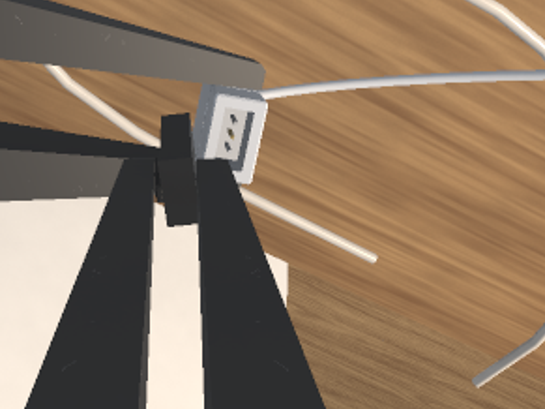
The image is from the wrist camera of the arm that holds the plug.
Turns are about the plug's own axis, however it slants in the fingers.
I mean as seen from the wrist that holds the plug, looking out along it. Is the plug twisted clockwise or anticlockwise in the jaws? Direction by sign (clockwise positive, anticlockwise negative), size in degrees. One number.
-7.3
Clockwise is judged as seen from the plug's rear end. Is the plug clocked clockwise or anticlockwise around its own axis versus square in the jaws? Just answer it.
Anticlockwise
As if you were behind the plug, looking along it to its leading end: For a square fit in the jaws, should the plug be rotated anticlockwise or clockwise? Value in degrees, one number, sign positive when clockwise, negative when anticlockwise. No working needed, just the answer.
7.3
